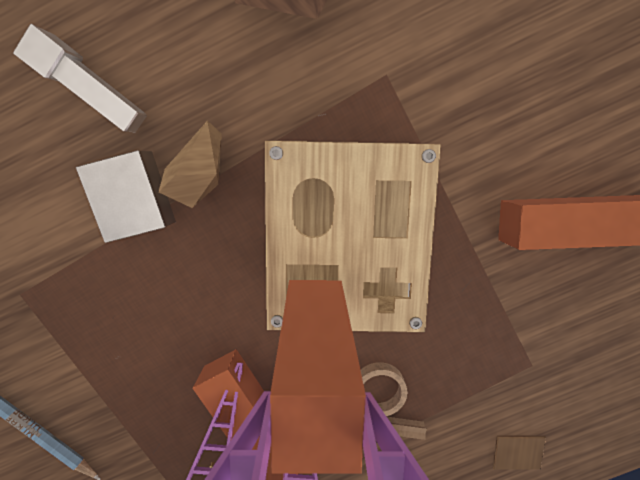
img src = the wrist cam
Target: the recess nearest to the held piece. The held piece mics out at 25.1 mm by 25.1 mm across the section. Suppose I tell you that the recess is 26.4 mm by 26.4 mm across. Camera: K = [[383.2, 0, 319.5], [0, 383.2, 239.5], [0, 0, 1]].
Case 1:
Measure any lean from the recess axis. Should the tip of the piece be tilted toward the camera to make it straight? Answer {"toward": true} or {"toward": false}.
{"toward": false}
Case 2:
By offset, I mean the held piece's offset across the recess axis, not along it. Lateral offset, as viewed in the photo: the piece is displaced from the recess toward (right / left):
Right
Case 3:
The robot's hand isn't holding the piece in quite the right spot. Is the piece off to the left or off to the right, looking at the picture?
It's off to the right.
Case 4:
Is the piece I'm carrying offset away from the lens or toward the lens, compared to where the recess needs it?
It's offset away from the lens.
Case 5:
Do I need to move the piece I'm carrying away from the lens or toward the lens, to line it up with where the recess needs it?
I need to move it toward the lens.
